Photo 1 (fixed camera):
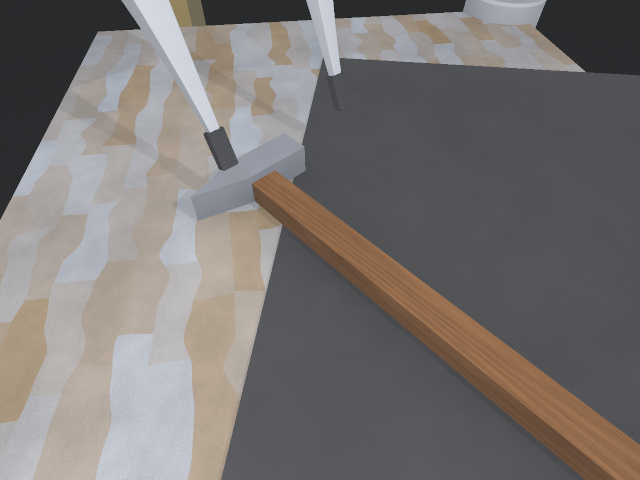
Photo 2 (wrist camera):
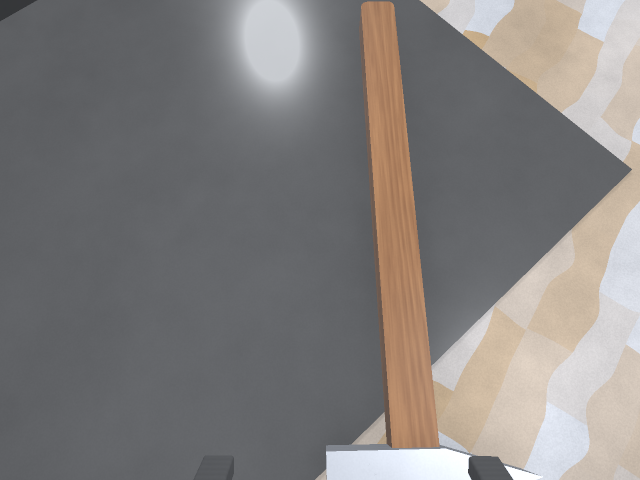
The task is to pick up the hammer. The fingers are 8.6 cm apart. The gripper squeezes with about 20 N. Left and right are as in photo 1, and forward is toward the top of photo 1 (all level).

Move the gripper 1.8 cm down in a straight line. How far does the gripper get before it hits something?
About 1.2 cm
